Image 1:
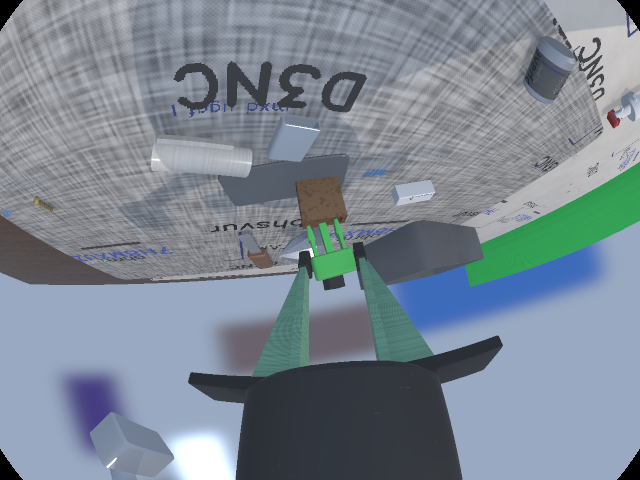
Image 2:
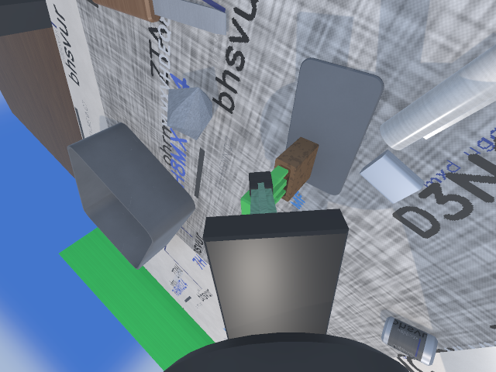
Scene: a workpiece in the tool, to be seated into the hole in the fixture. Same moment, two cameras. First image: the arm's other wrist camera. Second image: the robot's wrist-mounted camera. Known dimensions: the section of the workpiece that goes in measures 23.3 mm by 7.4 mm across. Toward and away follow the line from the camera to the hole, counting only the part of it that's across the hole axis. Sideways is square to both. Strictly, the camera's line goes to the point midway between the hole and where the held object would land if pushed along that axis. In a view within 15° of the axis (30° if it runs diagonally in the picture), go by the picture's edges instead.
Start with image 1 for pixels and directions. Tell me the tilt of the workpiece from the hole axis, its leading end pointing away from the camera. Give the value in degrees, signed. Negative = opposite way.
-0.8

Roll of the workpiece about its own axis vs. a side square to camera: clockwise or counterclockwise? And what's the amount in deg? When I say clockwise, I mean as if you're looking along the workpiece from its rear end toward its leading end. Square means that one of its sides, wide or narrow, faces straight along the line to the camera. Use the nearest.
clockwise, 7.8°

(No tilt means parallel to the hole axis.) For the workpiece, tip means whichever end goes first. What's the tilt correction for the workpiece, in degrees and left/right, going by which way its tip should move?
5.1° right

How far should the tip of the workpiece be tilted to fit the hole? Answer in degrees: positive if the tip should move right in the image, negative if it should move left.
+5.1°

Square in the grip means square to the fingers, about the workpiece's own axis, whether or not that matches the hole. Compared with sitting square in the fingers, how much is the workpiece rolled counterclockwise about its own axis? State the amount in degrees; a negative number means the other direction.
-9.7
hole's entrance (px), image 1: [324, 222]
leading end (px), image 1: [321, 224]
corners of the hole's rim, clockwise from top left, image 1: [306, 222], [342, 217], [341, 221], [306, 227]
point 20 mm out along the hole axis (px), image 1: [330, 250]
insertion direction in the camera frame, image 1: [-0.18, -0.94, 0.29]
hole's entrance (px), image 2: [282, 181]
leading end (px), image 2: [281, 179]
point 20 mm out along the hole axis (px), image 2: [264, 198]
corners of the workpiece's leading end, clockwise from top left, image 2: [277, 165], [288, 170], [285, 192], [276, 187]
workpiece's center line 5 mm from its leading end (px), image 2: [277, 184]
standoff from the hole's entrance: 1.1 mm
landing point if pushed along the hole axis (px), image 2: [282, 178]
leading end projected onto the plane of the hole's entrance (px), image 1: [321, 222]
